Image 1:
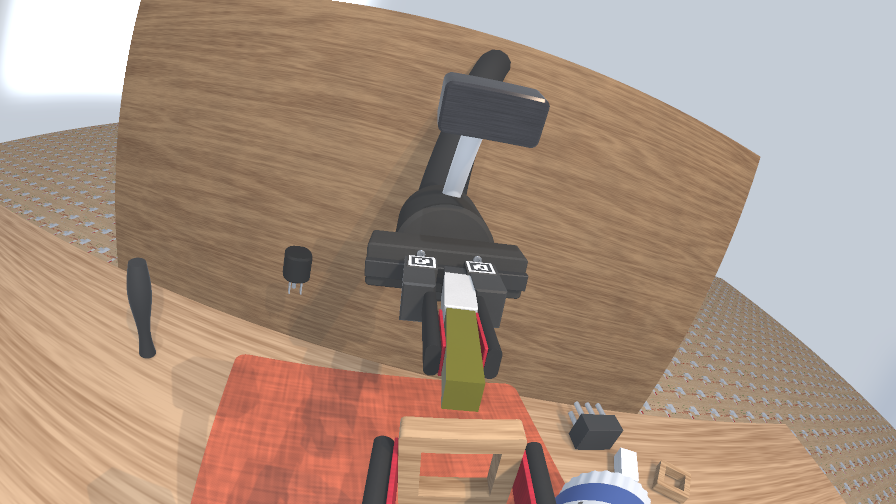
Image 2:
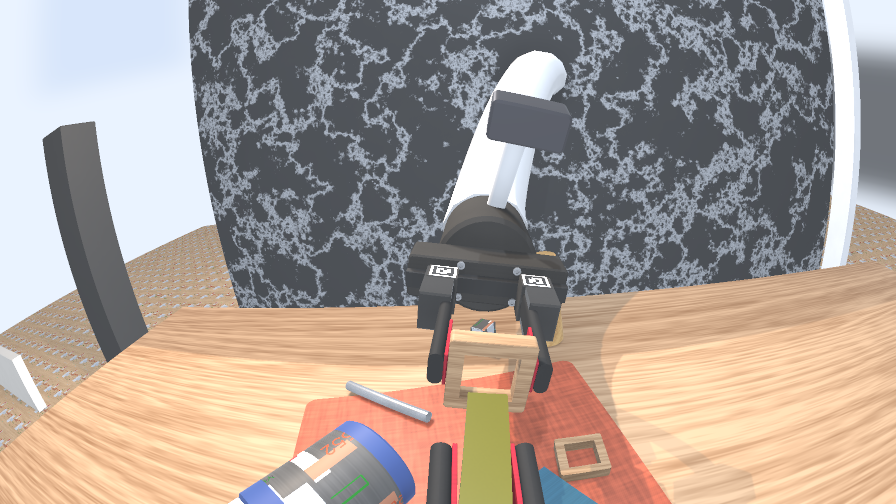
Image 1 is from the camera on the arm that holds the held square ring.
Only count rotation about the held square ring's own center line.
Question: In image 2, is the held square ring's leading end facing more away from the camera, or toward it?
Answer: Toward

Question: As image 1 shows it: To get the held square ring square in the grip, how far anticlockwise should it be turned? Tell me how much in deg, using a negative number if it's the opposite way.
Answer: 0
